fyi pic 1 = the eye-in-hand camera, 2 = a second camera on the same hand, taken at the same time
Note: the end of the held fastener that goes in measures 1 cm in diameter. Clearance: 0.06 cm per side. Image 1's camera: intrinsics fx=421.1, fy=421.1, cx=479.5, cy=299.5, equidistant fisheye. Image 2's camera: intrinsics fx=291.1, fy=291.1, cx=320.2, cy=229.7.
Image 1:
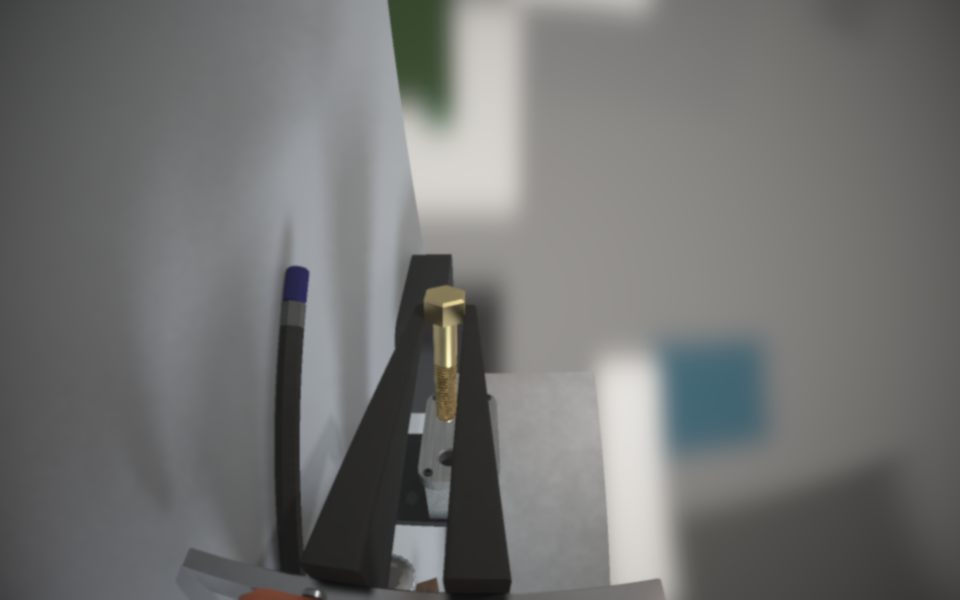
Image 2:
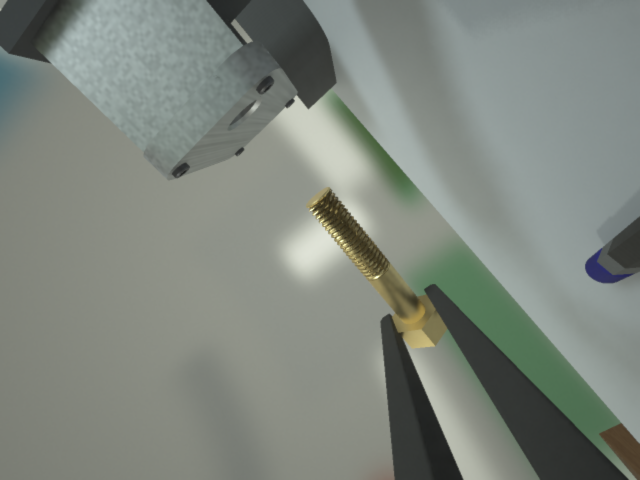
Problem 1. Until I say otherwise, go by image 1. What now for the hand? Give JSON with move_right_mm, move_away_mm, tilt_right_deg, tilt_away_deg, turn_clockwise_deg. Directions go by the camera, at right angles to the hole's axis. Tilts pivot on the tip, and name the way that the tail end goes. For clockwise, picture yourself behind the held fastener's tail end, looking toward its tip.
{"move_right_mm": 0.1, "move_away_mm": 0.2, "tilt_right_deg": -2, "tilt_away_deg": 0, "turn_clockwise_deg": 0}
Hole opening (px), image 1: (449,457)
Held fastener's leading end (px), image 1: (446,415)
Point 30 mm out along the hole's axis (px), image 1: (446,416)
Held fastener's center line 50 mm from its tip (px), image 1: (445,325)
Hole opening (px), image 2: (244,114)
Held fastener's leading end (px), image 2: (317,196)
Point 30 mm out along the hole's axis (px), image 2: (314,193)
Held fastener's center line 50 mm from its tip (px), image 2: (405,304)
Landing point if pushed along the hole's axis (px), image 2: (245,114)
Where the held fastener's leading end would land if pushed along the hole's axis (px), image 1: (449,457)
